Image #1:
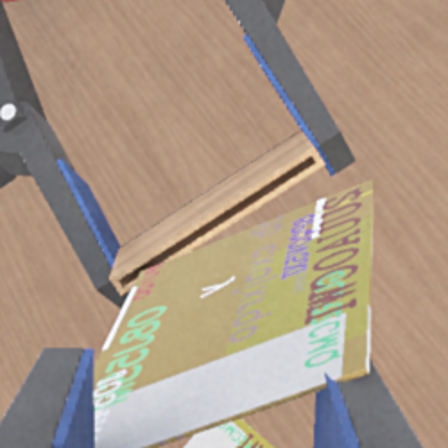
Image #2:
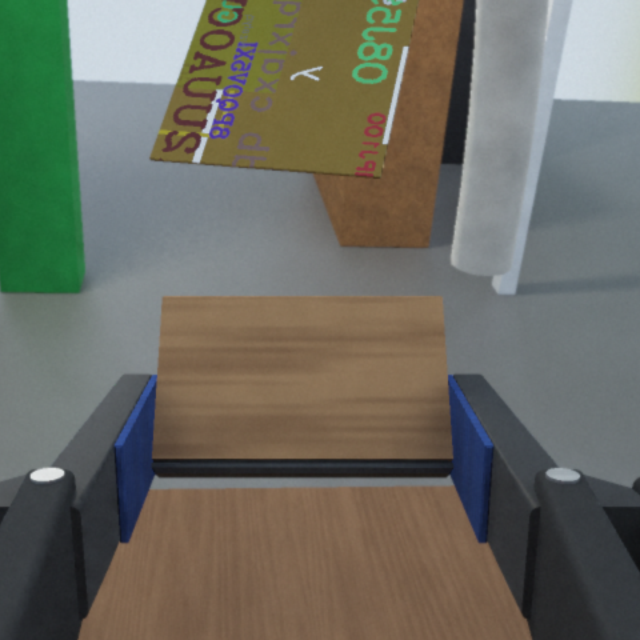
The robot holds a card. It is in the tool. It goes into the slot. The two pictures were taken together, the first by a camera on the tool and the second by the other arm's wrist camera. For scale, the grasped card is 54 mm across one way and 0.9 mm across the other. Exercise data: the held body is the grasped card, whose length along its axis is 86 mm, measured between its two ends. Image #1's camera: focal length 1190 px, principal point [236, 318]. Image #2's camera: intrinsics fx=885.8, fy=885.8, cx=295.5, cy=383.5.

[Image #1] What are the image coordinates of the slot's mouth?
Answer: [216, 222]
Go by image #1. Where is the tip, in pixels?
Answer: [254, 228]
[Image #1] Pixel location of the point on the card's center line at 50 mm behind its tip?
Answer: [225, 328]
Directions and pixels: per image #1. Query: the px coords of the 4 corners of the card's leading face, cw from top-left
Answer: [146, 269], [366, 181], [368, 185], [148, 272]
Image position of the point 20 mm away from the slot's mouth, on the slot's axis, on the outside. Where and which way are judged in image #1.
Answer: [217, 238]
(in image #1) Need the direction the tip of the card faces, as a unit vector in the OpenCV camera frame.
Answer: [0.11, -0.41, 0.90]
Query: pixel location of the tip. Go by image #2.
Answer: [261, 168]
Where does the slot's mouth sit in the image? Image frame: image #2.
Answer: [302, 300]
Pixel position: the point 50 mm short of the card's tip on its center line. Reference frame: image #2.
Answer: [307, 10]
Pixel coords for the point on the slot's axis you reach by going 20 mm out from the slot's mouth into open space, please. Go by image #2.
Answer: [302, 219]
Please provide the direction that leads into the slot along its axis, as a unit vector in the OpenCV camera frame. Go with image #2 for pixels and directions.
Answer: [0.00, 0.93, -0.37]
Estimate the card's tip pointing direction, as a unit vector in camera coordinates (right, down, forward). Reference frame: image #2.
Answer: [-0.21, 0.88, -0.42]
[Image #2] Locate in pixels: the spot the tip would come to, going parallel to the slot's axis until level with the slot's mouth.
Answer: [259, 301]
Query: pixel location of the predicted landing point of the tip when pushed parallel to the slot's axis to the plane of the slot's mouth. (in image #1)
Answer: [248, 202]
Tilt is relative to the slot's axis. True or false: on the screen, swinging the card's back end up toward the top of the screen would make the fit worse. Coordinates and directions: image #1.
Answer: False
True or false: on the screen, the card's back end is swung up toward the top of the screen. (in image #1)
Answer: False
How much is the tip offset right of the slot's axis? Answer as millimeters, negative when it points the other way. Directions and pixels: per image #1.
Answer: 8
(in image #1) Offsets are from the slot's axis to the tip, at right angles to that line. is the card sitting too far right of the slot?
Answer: yes
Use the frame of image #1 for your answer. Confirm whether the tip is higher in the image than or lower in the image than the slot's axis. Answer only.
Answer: higher
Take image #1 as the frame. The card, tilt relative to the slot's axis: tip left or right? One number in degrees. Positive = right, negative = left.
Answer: 8
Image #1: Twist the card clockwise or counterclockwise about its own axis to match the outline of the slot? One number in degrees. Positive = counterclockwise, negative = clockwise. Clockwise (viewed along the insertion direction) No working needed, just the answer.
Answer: 8
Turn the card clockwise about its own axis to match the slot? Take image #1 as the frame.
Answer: no
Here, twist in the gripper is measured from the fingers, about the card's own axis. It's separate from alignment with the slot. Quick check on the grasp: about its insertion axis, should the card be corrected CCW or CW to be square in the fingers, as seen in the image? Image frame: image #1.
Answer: CW
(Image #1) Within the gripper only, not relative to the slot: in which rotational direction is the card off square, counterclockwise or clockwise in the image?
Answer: Counterclockwise
